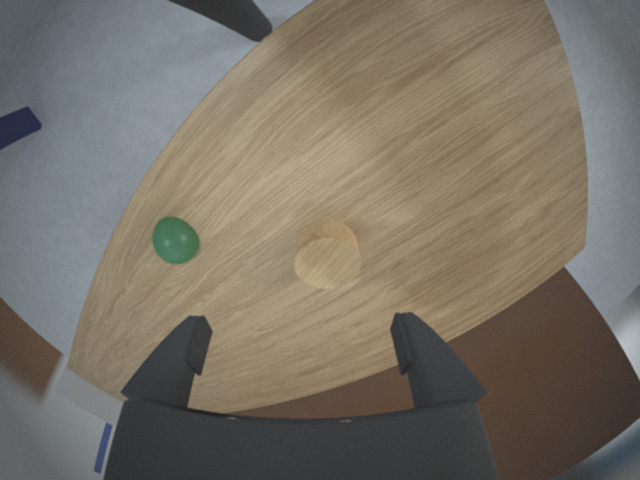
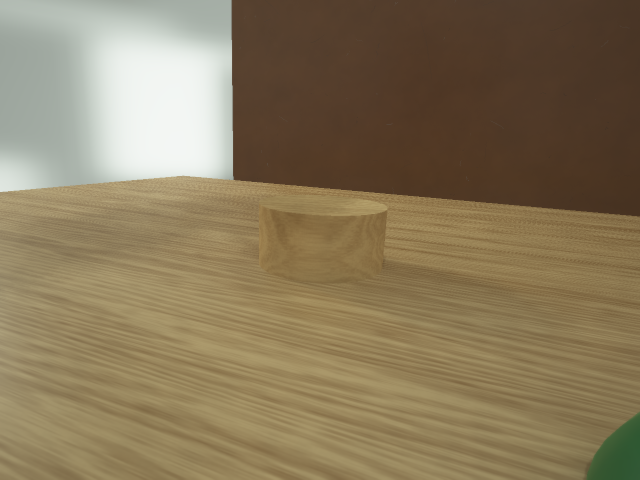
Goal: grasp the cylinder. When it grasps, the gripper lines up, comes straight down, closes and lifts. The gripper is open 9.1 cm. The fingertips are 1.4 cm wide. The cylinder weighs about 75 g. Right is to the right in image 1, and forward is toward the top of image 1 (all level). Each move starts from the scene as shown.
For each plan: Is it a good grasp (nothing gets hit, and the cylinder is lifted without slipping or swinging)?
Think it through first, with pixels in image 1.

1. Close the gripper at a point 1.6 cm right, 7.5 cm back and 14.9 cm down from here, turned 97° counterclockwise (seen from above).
Open fingertips: [314, 217] and [326, 282]
Their height above the table: 1.2 cm
Way in: clear.
The fingers overlap it by 2.1 cm from their tips.
Width at the pads: 6.8 cm
Once gripped, the pads press on it head-on.
Weight: about 75 g
Center of mass: [327, 255], 0.6 cm horizontally from the middle of where it's gripped
The pads can hold that.
Answer: Yes.

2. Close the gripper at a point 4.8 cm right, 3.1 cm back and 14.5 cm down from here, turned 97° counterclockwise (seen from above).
Open fingertips: [350, 177] and [356, 255]
Their height above the table: 1.6 cm
Way in: a finger hits the cylinder at [360, 266].
Answer: No.

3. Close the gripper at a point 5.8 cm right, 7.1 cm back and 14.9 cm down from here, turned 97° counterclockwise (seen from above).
Open fingertips: [357, 213] and [360, 278]
Their height above the table: 1.3 cm
Way in: clear.
The fingers overlap it by 2.0 cm from their tips.
They meet a corner or a slope.
That's too steep for friction to hold.
Answer: No.

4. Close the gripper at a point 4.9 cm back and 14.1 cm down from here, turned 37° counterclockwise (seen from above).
Open fingertips: [274, 259] and [342, 213]
Their height above the table: 2.0 cm
Way in: clear.
The fingers overlap it by 1.3 cm from their tips.
They only catch its edge, so the first finger pushes it aside.
Answer: No.

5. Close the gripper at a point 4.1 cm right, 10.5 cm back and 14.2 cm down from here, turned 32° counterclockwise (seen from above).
Open fingertips: [310, 292] and [378, 259]
Their height above the table: 2.0 cm
Way in: clear.
The fingers overlap it by 1.3 cm from their tips.
They only catch its edge, so the first finger pushes it aside.
Answer: No.

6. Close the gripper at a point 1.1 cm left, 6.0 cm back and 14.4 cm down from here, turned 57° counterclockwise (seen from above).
Open fingertips: [277, 272] and [319, 213]
Their height above the table: 1.7 cm
Way in: clear.
The fingers overlap it by 1.6 cm from their tips.
They meet a corner or a slope.
That's too steep for friction to hold.
Answer: No.
